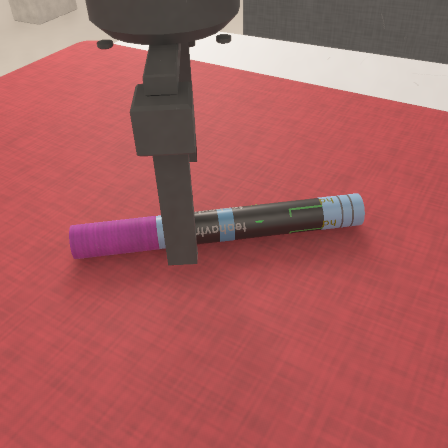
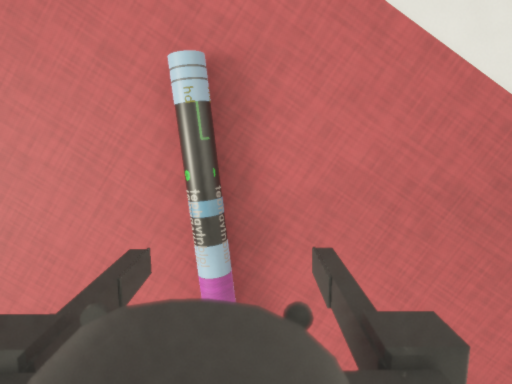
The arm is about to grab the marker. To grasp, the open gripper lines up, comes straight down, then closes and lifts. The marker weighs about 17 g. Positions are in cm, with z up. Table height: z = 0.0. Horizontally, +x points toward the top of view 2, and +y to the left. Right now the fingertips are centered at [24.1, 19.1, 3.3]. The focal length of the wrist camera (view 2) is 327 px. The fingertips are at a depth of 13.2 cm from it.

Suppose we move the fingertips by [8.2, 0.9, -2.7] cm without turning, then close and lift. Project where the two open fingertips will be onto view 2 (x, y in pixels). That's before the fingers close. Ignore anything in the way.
[139, 63] and [285, 62]

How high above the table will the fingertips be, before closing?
0.5 cm

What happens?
It's held firmly, and lifts cleanly.

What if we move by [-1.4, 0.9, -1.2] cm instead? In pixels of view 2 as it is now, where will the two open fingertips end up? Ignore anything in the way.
[141, 280] and [286, 279]
